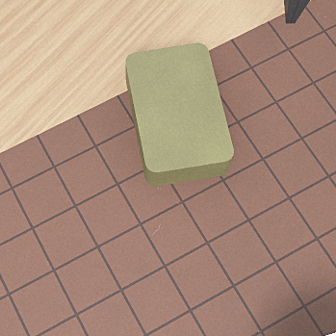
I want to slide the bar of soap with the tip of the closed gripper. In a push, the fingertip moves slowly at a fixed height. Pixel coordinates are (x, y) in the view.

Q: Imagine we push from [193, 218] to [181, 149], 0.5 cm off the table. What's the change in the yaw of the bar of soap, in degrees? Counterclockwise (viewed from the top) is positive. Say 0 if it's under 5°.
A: 0
